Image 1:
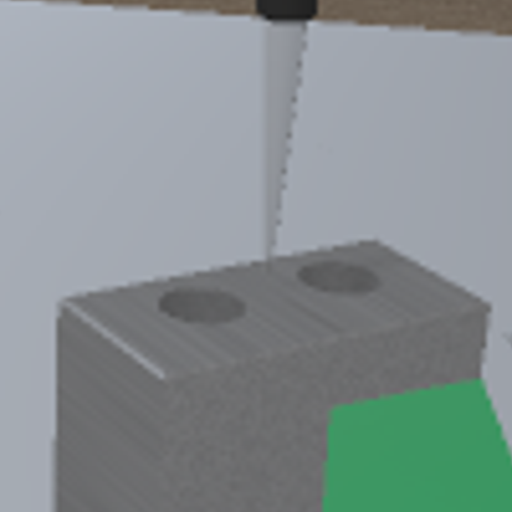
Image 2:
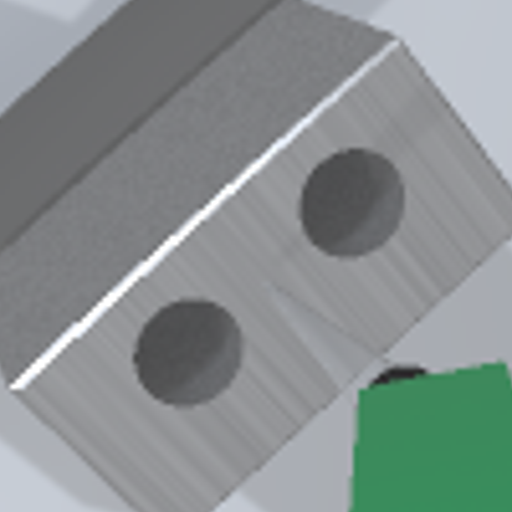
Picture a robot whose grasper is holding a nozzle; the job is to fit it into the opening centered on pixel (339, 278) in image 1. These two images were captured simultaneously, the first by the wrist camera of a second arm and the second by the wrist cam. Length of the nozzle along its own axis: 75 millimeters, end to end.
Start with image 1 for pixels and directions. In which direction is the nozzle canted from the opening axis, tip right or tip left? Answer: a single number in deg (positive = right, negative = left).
0

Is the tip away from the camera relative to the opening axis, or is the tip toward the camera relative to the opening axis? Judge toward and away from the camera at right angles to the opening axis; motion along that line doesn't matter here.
toward
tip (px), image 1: (266, 271)
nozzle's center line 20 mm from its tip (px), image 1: (275, 149)
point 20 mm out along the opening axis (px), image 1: (351, 160)
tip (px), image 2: (269, 287)
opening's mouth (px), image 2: (353, 204)
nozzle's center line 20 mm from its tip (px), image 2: (326, 340)
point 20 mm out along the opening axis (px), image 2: (418, 248)
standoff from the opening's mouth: 3 mm
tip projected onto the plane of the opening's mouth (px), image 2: (261, 279)
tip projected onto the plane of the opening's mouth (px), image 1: (265, 290)

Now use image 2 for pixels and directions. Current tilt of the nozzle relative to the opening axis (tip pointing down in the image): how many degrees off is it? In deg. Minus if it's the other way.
0

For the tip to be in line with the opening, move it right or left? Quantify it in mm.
12 mm right

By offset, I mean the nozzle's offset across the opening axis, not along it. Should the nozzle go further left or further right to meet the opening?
right
